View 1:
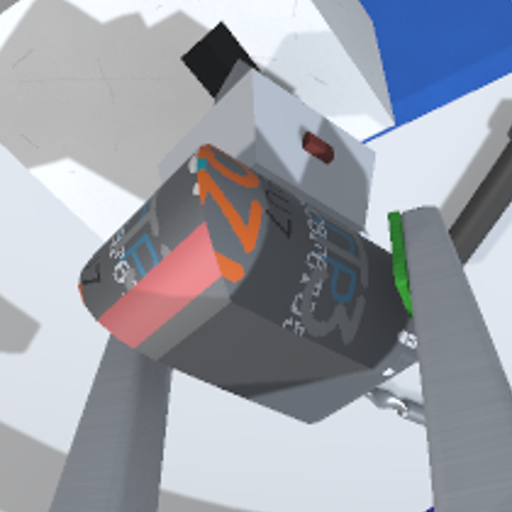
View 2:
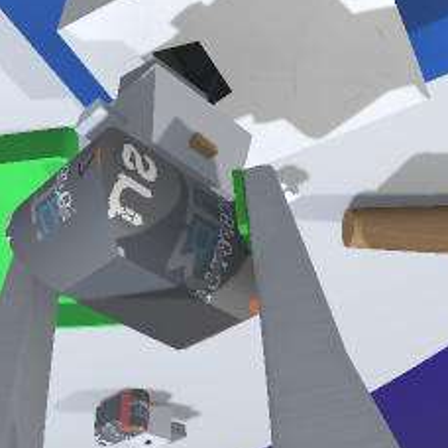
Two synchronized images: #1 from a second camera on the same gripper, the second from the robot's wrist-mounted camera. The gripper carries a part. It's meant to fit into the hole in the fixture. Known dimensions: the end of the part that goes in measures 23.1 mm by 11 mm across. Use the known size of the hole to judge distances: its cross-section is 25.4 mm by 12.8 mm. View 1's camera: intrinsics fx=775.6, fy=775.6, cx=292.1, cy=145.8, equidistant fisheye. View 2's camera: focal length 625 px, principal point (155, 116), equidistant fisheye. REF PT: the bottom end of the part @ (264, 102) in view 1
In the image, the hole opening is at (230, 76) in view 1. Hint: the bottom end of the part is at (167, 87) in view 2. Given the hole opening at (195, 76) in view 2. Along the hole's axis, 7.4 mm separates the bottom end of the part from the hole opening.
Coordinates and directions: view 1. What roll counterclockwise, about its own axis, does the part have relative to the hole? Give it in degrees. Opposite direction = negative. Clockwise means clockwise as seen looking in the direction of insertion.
17.5
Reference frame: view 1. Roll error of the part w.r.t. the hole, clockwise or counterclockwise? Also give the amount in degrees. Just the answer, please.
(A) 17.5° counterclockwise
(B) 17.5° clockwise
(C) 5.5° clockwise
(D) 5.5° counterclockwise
A
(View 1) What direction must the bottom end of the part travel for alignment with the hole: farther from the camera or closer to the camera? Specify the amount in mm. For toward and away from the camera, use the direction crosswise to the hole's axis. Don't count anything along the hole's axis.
closer, 1.3 mm
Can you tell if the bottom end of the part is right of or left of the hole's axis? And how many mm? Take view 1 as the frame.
right, 7.4 mm
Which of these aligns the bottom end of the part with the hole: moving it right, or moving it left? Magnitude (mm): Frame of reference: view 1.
left, 7.4 mm
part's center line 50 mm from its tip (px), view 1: (270, 286)
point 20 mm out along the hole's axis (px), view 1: (227, 134)
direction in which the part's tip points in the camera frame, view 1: [-0.05, -0.64, 0.77]
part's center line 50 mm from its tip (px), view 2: (156, 240)
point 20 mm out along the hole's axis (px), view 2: (195, 125)
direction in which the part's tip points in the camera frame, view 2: [0.06, -0.66, 0.75]
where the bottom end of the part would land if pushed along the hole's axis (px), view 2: (168, 70)
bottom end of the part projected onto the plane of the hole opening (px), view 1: (264, 82)
